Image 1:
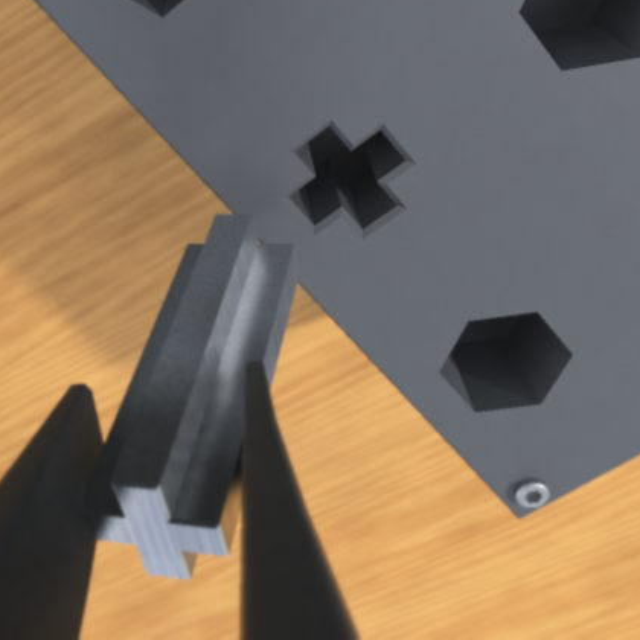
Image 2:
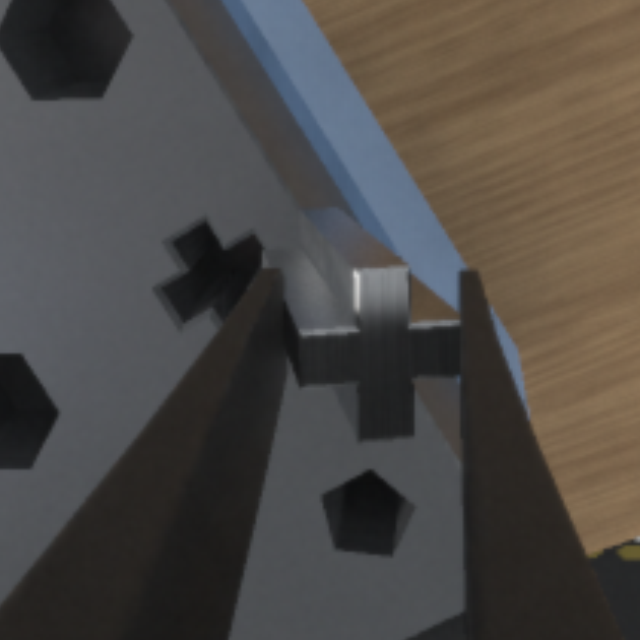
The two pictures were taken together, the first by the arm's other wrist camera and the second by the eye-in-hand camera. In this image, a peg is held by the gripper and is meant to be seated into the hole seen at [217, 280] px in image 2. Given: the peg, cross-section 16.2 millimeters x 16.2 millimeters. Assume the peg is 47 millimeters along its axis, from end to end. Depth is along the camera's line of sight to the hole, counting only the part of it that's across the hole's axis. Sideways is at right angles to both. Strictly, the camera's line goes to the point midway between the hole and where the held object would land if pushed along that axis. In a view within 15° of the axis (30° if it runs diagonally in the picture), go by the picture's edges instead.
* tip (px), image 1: (243, 256)
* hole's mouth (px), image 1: (347, 181)
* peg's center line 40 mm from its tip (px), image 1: (169, 478)
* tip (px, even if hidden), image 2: (319, 265)
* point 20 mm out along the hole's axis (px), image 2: (182, 332)
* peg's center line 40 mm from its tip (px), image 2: (371, 335)
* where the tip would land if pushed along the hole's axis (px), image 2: (327, 246)
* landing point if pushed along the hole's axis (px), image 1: (242, 229)

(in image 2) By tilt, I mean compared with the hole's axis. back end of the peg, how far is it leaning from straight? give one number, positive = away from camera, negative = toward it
-15°

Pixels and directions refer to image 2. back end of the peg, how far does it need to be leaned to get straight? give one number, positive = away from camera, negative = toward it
+15°

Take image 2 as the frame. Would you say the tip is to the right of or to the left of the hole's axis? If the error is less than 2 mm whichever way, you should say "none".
right

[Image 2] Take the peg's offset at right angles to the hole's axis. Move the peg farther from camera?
Yes

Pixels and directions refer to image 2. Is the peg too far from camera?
No

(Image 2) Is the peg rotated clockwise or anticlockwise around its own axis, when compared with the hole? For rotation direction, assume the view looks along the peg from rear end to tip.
clockwise

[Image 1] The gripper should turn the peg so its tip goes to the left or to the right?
So the tip goes to the left.
